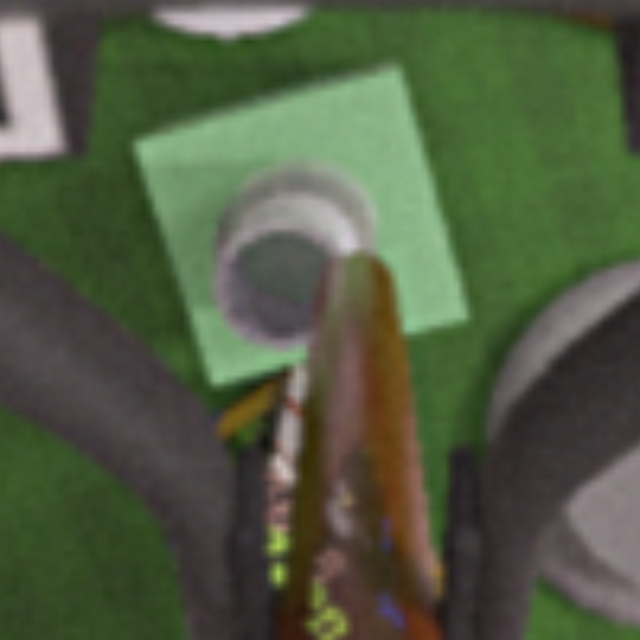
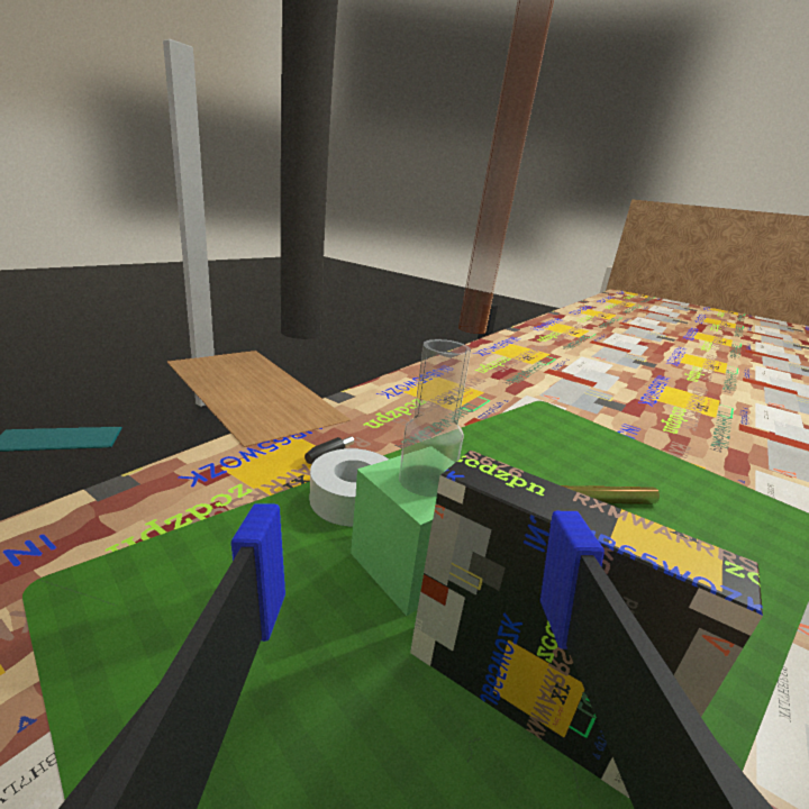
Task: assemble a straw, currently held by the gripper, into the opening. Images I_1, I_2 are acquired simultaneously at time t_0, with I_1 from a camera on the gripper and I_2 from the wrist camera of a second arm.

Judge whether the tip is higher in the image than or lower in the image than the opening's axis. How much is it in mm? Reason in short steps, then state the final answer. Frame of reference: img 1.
Tip at (357, 289), opening at (282, 285)
Gap along the axis ≈ 6.3 mm
Pushed straight in, it lands at (358, 282)
Its miss has a component of 2.5 px up in the image
Scale that way ≈ 7.36 px/mm
Offset = 2.5 / 7.36 = 0.3 mm
Answer: higher, 0.3 mm

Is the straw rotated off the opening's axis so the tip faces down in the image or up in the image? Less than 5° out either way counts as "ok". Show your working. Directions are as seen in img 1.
Tip at (357, 289)
50 mm back along its center line: (357, 370)
If it were straight, that would be at (349, 365)
The difference has a component of 4.9 px down in the image
At about 9.4 px/mm, that's 4.9 / 9.4 = 0.5 mm
Its rear end leans asin(0.5 / 50) = 1° that way, so its tip points up in the image
Answer: ok

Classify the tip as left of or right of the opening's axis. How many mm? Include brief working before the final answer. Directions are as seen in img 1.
Tip at (357, 289), opening at (282, 285)
Gap along the axis ≈ 6.3 mm
Pushed straight in, it lands at (358, 282)
Its miss has a component of 75.3 px right
Scale that way ≈ 7.77 px/mm
Offset = 75.3 / 7.77 = 9.7 mm
Answer: right, 9.7 mm

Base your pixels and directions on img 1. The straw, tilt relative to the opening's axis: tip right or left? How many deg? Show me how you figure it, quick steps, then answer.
Tip at (357, 289)
50 mm back along its center line: (357, 370)
If it were straight, that would be at (349, 365)
The difference has a component of 8.0 px right
At about 9.93 px/mm, that's 8.0 / 9.93 = 0.8 mm
Its rear end leans asin(0.8 / 50) = 1° that way, so its tip points left
Answer: left, 1°

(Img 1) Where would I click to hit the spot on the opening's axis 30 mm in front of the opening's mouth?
(268, 325)

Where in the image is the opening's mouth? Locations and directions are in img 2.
(447, 346)

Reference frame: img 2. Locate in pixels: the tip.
(471, 329)

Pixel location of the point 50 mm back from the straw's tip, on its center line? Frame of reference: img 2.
(500, 182)

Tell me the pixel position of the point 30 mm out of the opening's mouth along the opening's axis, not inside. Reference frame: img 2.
(459, 263)

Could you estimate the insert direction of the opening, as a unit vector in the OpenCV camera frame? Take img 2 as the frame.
[-0.10, 0.90, 0.42]

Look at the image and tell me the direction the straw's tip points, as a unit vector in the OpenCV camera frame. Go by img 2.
[-0.12, 0.90, 0.43]

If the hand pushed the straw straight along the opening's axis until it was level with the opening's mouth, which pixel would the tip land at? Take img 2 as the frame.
(468, 345)

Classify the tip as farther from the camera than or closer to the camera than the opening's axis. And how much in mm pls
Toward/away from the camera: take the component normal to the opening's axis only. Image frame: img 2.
farther, 5.4 mm

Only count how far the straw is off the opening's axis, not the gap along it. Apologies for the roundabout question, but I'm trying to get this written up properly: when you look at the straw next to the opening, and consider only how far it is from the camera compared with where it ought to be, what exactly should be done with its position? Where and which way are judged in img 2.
Move it closer to the camera

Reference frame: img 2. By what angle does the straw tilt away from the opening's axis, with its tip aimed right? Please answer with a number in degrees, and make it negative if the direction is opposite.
-1
